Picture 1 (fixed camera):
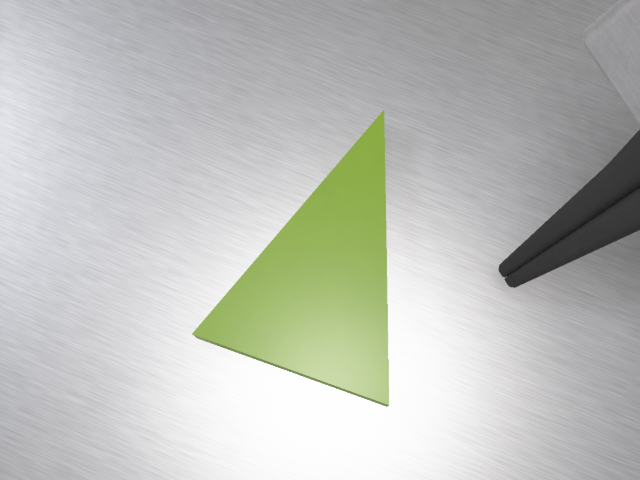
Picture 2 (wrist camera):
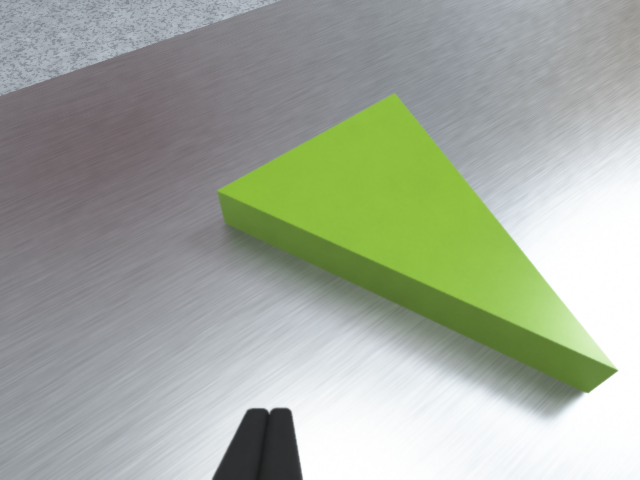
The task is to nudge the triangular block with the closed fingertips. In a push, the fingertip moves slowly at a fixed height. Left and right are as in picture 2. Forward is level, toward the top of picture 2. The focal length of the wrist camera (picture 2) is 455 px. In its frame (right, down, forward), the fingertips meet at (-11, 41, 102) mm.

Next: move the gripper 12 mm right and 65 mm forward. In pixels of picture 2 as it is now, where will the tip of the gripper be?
(322, 209)

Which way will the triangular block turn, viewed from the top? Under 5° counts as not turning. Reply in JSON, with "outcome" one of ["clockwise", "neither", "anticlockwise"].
{"outcome": "clockwise"}
